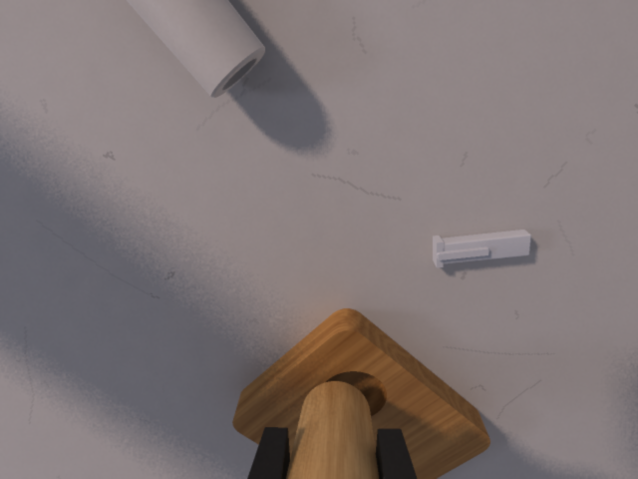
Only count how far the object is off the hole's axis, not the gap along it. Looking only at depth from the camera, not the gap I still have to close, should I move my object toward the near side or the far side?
Toward the near side.
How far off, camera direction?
1.0 mm too far from the camera.
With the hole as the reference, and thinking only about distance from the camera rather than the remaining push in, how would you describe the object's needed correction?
Closer to the camera
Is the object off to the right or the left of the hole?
It's off to the left.
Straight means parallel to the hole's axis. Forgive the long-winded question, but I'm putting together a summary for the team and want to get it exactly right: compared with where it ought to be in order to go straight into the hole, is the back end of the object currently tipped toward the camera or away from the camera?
Toward
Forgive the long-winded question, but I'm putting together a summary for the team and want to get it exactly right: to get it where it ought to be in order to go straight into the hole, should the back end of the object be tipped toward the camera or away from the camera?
Away
